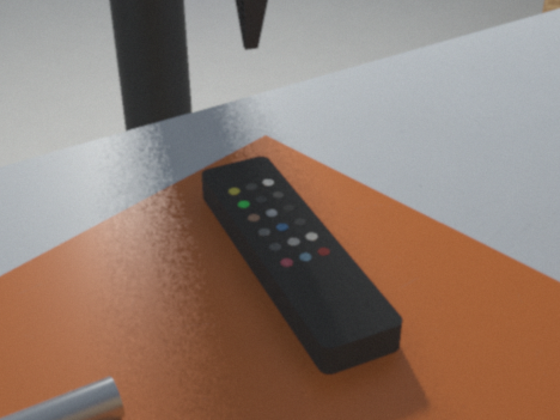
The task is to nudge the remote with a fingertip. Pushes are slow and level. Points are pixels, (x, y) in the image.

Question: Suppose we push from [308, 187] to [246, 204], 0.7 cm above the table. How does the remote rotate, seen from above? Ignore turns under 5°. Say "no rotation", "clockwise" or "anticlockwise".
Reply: anticlockwise
